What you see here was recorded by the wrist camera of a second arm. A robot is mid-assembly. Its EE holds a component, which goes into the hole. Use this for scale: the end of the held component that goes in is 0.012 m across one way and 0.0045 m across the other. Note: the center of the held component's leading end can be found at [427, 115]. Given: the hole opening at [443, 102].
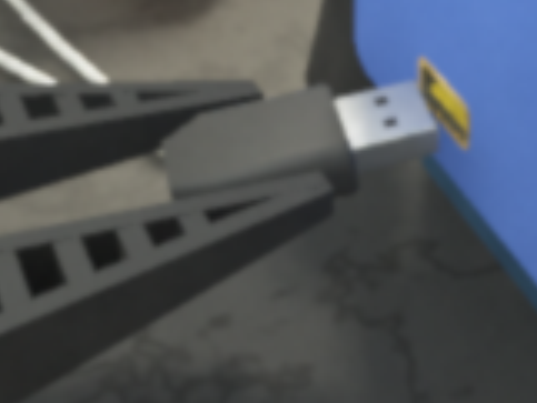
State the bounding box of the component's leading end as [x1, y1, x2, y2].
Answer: [415, 78, 441, 152]

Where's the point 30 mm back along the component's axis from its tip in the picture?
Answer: [214, 168]

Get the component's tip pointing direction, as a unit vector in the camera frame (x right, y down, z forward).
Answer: [0.96, -0.24, 0.10]

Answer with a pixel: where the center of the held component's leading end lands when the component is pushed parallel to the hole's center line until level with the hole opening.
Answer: [438, 112]

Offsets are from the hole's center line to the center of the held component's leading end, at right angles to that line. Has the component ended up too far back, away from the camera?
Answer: Yes

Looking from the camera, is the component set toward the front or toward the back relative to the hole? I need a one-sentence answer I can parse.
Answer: It is set toward the back.

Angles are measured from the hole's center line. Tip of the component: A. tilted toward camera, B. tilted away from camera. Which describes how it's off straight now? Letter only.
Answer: A

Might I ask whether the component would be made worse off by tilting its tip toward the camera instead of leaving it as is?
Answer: Yes

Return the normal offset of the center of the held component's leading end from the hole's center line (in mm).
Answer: 3 mm
